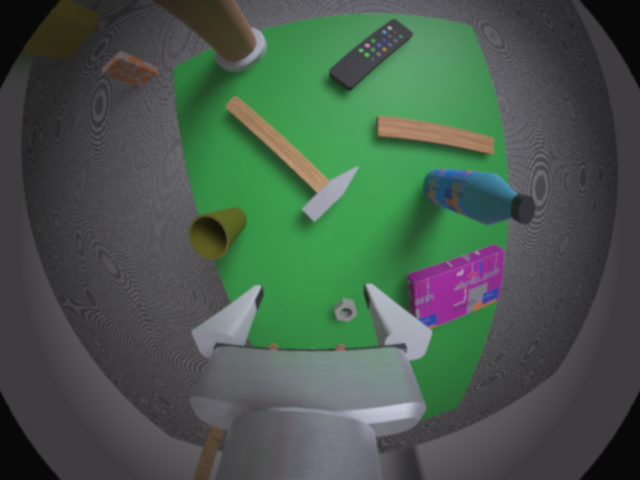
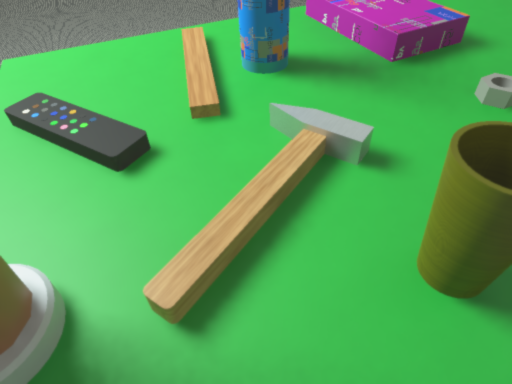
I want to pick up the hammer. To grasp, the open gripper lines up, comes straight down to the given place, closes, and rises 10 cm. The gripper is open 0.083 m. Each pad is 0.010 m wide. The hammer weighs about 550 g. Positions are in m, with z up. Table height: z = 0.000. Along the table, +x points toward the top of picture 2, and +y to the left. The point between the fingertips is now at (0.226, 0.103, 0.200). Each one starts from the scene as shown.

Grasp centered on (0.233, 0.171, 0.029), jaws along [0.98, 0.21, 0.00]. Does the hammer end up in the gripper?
No.

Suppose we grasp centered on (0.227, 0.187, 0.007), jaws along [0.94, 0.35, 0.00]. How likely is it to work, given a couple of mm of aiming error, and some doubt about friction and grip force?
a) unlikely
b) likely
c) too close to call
a

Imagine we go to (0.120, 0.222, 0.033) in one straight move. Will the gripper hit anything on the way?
No

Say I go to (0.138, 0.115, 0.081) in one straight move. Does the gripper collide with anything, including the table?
Yes.
